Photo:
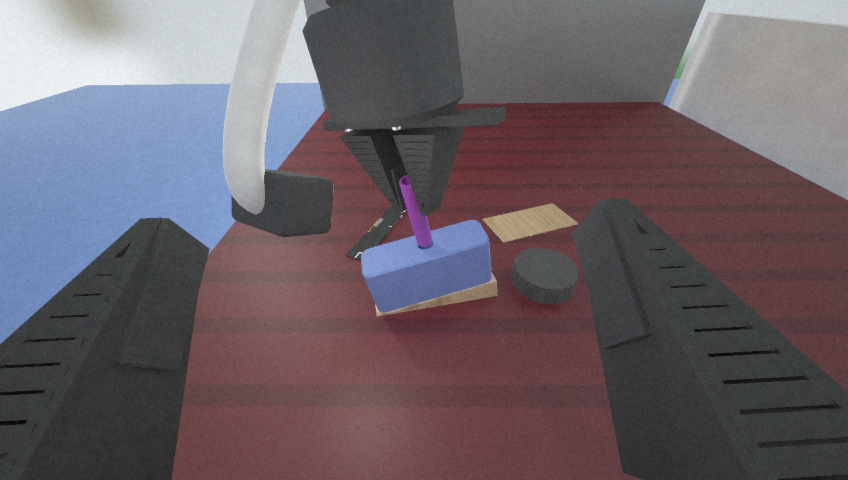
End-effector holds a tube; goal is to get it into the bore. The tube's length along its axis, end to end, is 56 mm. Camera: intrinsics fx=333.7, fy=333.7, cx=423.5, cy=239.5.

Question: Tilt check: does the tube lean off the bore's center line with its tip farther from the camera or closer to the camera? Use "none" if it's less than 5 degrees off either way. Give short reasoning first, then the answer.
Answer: If it were straight, the tube would be seen about 51° from end-on
It's seen about 41° from end-on
Its tail end leans 51 - 41 = 10° closer to the camera, so its tip points farther from the camera
Final answer: Farther

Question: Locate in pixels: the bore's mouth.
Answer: (425, 244)

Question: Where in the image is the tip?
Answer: (424, 240)

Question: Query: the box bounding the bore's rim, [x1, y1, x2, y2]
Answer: [417, 238, 433, 249]

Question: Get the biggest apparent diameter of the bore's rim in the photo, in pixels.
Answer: 16 px

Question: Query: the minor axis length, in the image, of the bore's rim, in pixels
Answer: 10 px

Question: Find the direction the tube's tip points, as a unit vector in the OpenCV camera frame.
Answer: [0.17, 0.64, 0.75]

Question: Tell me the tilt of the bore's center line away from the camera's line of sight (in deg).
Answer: 50 degrees

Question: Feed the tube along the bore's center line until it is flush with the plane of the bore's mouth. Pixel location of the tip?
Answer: (425, 244)
